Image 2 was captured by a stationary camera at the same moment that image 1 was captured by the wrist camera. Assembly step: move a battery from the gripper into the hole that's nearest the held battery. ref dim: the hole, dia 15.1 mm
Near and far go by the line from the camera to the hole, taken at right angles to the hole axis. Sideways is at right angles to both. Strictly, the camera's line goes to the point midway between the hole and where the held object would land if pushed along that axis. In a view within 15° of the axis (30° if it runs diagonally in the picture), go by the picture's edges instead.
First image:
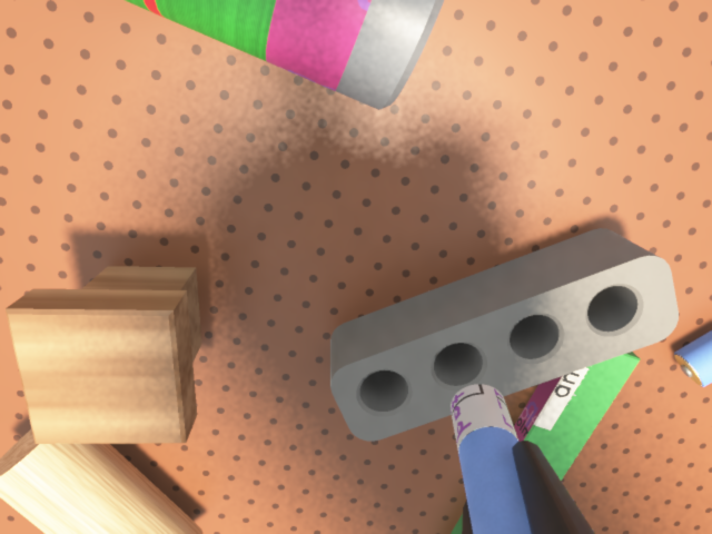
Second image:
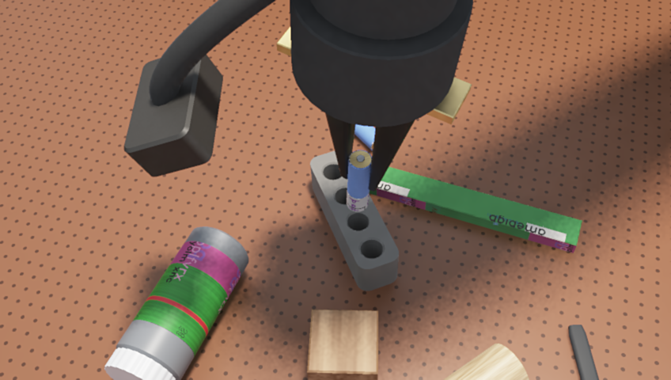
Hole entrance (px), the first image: [459, 366]
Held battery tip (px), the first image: [477, 405]
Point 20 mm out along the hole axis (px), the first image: [476, 406]
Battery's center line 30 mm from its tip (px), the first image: [501, 496]
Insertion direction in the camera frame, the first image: [-0.05, -0.35, 0.94]
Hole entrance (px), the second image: [358, 220]
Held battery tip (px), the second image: [357, 202]
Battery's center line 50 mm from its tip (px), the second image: [360, 159]
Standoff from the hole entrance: 20 mm
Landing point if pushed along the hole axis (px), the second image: [357, 220]
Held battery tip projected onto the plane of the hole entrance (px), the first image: [459, 365]
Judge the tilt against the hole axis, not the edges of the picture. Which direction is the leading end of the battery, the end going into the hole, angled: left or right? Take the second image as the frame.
left
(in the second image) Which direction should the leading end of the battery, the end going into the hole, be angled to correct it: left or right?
right
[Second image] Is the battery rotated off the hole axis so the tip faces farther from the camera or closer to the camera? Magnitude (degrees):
Farther, 6°
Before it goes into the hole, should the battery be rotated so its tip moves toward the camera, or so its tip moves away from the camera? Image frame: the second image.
It should be rotated so its tip moves toward the camera.
